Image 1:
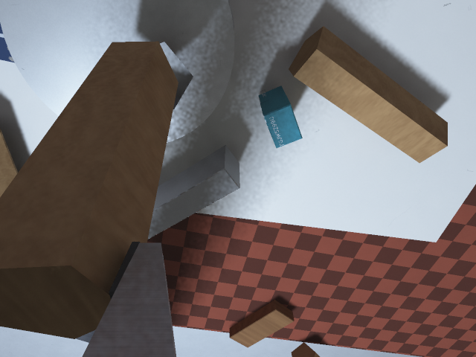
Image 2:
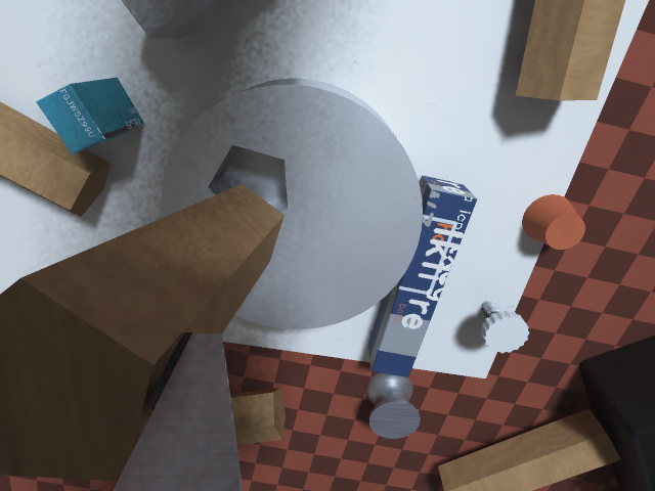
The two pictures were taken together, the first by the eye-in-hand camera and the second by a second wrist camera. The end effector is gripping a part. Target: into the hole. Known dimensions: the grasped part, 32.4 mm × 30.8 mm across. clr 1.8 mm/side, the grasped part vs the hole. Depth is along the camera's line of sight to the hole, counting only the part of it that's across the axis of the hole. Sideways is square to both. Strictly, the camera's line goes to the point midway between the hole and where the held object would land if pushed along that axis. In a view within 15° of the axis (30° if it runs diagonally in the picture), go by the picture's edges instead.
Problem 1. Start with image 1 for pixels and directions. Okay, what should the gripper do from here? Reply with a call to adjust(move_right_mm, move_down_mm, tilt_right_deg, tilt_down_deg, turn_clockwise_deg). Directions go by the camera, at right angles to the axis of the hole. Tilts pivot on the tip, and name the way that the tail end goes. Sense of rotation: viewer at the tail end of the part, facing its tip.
adjust(1.2, 8.6, -3, -11, -20)

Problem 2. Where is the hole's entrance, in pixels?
(158,77)

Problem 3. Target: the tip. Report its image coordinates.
(142,72)

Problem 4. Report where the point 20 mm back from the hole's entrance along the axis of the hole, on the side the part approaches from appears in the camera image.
(150,87)

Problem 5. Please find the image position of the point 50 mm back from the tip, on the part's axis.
(116,132)

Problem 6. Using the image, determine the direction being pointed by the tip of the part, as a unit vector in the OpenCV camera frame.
[-0.06, -0.67, 0.74]

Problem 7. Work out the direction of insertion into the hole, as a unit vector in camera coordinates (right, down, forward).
[-0.01, -0.52, 0.85]

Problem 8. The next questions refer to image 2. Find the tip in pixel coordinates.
(243,227)

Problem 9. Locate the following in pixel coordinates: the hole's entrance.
(251,186)

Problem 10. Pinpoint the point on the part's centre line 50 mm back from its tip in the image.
(198,264)

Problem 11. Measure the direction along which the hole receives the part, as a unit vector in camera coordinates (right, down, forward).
[0.01, -0.43, 0.90]

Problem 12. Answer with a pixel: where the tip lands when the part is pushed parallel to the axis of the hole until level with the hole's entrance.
(255,204)

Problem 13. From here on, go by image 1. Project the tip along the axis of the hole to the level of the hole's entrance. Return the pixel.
(154,61)
